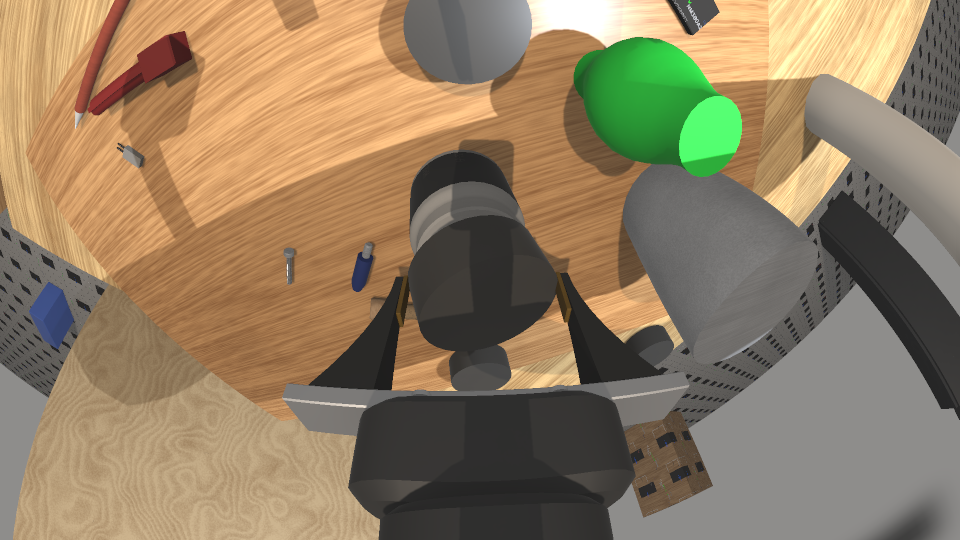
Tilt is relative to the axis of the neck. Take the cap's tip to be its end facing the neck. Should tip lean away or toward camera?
away
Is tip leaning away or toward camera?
toward
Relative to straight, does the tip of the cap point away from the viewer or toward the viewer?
toward
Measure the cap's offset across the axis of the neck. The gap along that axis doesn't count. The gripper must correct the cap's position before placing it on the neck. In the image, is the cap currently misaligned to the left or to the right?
To the left
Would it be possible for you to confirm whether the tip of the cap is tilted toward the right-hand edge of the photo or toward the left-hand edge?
It is tilted toward the left-hand edge.
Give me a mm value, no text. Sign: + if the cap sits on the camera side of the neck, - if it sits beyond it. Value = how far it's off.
6.0
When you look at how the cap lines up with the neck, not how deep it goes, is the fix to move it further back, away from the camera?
Yes
